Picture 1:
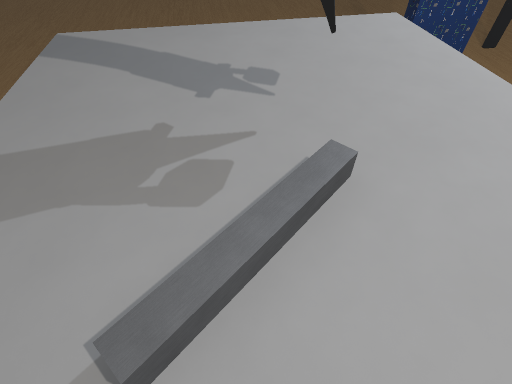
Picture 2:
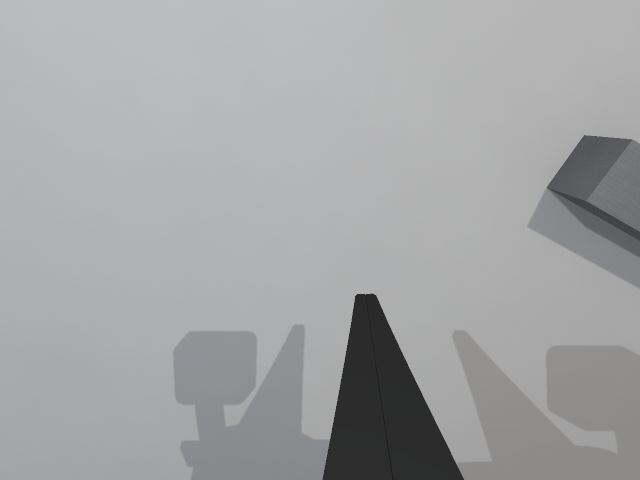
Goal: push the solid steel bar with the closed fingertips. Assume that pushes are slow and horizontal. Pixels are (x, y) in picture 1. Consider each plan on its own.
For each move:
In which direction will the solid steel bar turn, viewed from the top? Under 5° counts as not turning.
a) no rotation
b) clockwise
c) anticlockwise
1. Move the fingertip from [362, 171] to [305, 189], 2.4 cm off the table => c
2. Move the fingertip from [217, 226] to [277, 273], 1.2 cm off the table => c
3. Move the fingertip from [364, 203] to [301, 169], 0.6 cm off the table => c
